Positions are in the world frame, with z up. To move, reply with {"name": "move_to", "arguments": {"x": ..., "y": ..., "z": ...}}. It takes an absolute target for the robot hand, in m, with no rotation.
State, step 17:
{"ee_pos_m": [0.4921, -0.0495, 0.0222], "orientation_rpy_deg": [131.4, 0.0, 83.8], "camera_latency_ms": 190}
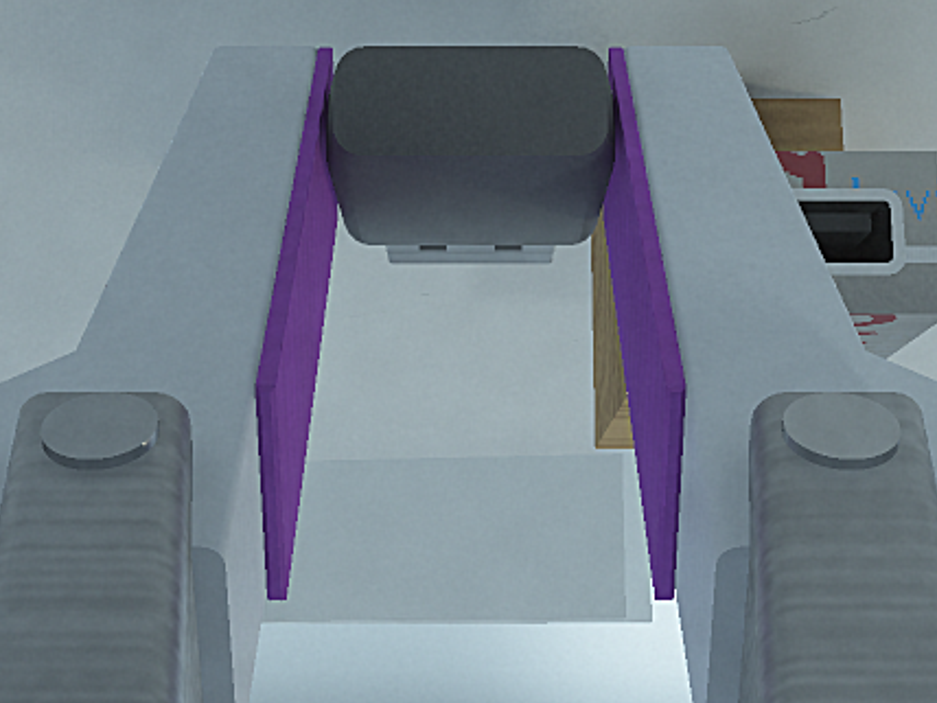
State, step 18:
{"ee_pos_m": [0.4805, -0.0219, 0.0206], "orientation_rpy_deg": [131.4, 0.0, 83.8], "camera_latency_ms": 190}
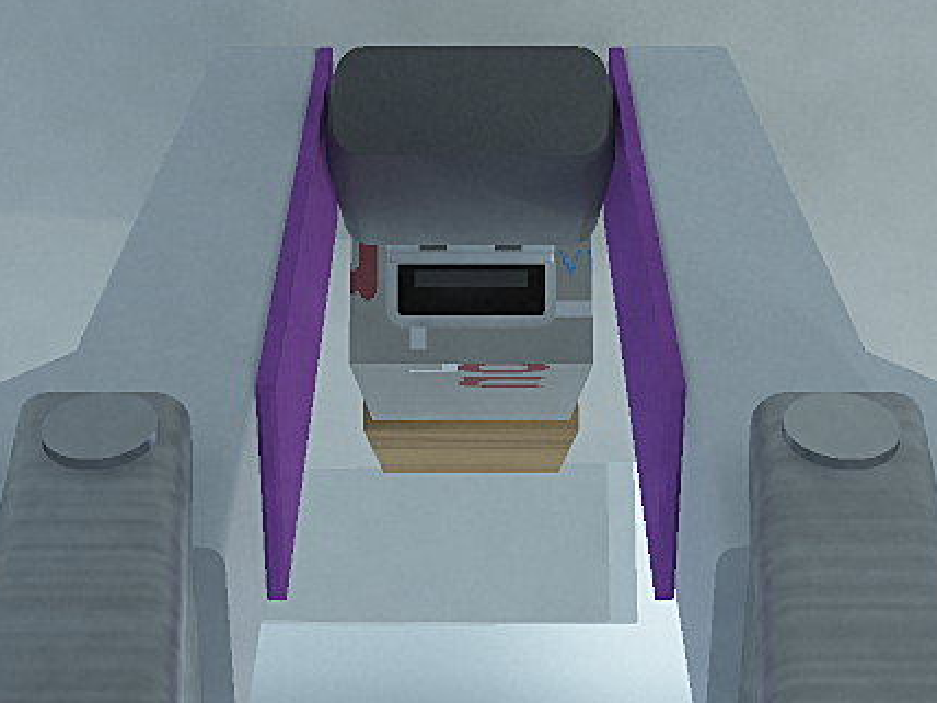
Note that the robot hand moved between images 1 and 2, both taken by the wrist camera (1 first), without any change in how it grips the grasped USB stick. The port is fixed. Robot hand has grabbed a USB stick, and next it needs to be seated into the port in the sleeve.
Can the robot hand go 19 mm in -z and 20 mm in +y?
{"name": "move_to", "arguments": {"x": 0.4805, "y": -0.0019, "z": 0.0016}}
